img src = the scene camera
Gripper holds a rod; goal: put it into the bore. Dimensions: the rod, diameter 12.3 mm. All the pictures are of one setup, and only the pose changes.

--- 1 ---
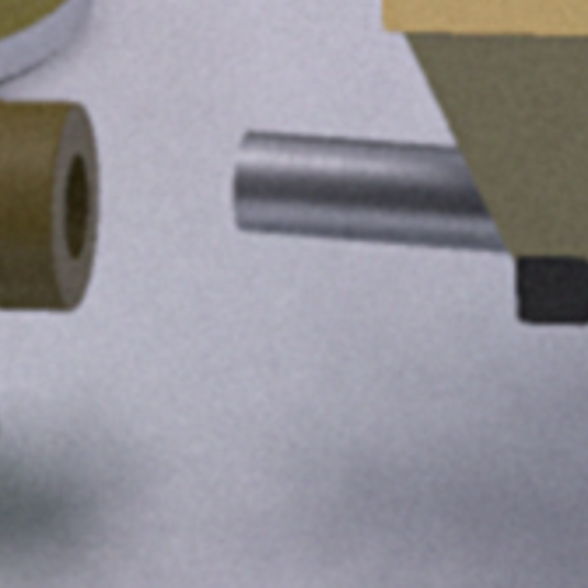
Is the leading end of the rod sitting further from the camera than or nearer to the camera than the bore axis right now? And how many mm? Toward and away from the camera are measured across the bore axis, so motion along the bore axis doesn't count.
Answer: 5.6 mm further
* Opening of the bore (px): (76, 206)

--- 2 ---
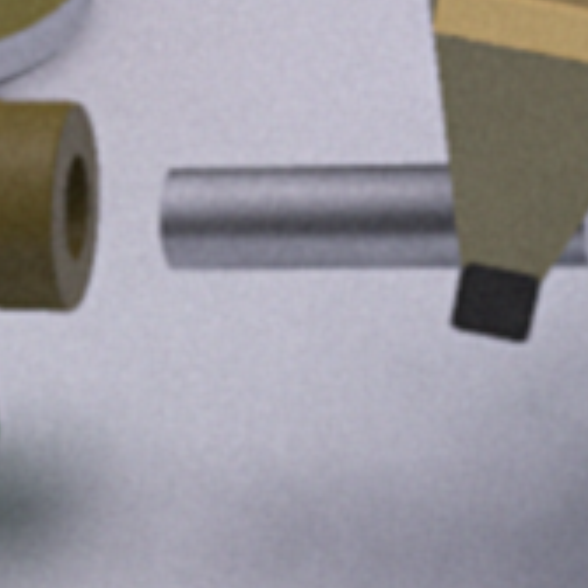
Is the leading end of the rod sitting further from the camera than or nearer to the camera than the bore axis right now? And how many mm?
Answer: 1.6 mm nearer
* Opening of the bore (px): (76, 206)

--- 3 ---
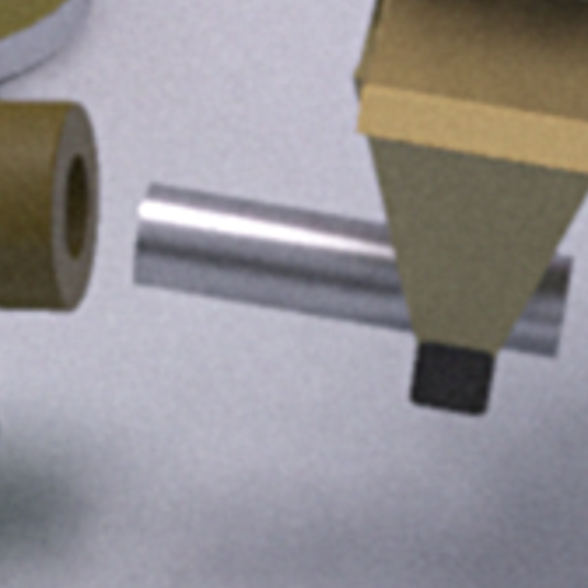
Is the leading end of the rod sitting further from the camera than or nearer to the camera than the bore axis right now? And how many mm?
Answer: 3.8 mm nearer
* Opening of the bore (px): (76, 206)

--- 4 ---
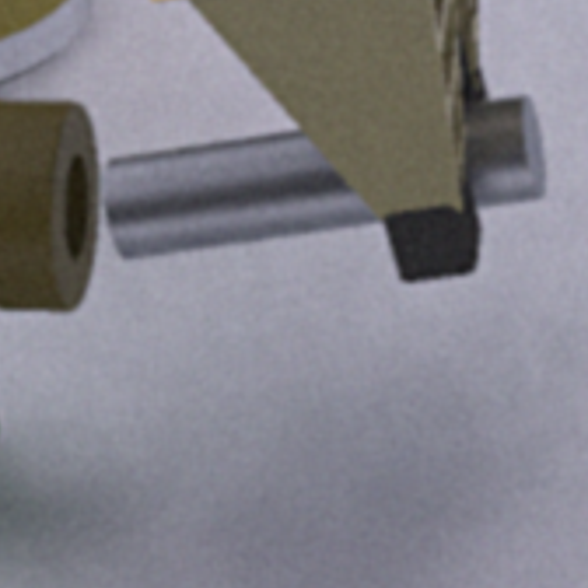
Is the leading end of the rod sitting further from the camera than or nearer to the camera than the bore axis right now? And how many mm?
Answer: 1.8 mm nearer
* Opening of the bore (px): (76, 206)

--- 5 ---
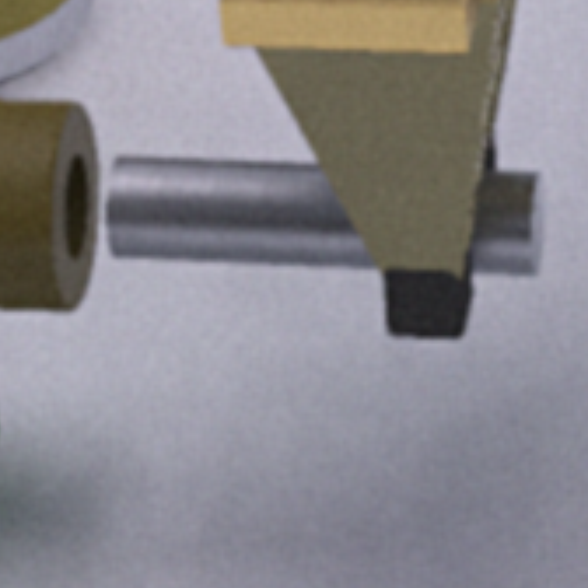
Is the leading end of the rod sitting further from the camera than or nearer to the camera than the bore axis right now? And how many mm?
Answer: 0.1 mm nearer
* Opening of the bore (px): (76, 206)

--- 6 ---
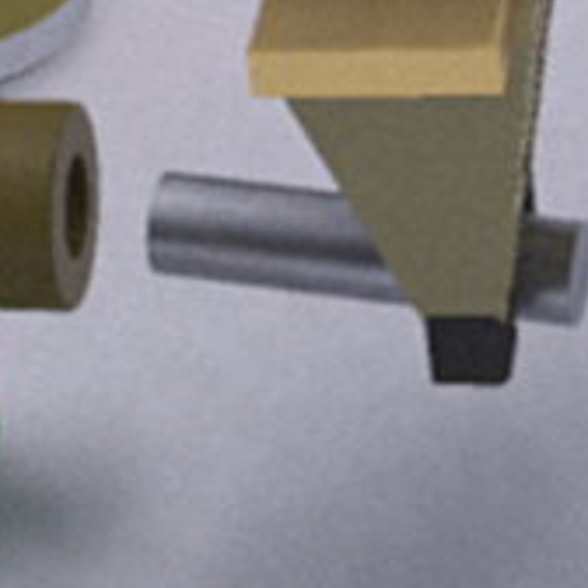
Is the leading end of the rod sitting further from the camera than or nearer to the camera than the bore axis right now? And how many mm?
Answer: 3.5 mm nearer
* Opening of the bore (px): (76, 206)
